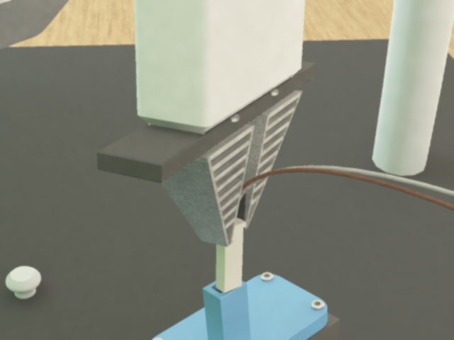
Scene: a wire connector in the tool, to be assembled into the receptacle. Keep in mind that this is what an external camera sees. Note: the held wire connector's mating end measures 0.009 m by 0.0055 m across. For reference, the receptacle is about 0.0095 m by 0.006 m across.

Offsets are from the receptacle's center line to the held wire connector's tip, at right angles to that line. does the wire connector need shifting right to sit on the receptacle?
no
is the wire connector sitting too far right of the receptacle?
yes
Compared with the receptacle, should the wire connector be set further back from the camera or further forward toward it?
Further back
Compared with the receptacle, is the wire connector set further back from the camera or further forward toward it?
Further forward
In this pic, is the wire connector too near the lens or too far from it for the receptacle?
Too near
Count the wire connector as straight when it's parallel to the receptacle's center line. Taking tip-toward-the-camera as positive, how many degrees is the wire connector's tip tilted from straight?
4.2 degrees
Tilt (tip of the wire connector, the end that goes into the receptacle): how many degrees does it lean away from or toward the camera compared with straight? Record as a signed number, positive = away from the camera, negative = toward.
-4.2°
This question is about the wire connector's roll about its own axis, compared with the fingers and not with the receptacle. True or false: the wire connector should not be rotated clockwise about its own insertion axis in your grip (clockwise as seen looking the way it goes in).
True
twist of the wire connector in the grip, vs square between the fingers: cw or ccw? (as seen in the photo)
cw
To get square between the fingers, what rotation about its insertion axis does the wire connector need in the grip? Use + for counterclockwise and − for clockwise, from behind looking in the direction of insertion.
24.1°
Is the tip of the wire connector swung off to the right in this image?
No.
